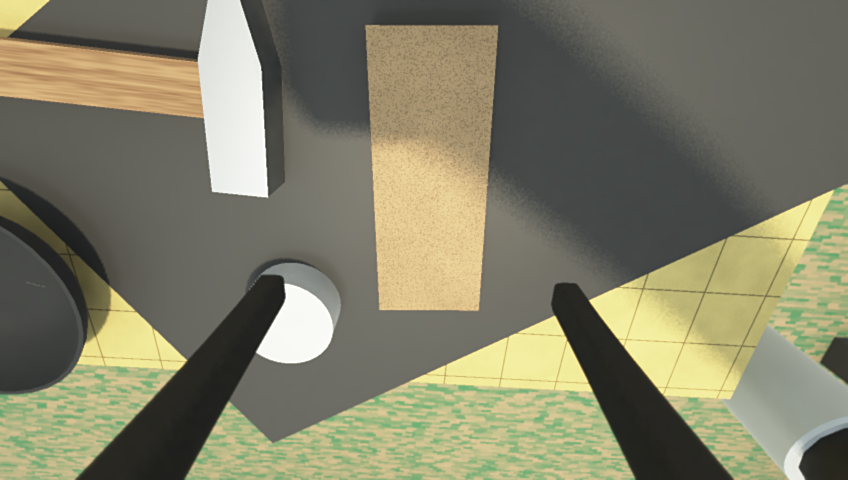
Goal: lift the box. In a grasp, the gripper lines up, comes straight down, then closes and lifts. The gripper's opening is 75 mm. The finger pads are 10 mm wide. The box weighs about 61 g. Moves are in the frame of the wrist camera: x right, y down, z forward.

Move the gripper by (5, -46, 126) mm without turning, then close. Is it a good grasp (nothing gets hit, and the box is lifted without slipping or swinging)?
No

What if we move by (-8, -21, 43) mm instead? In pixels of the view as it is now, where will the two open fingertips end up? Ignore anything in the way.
(303, 219) and (497, 225)

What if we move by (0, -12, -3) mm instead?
(281, 245) and (555, 253)
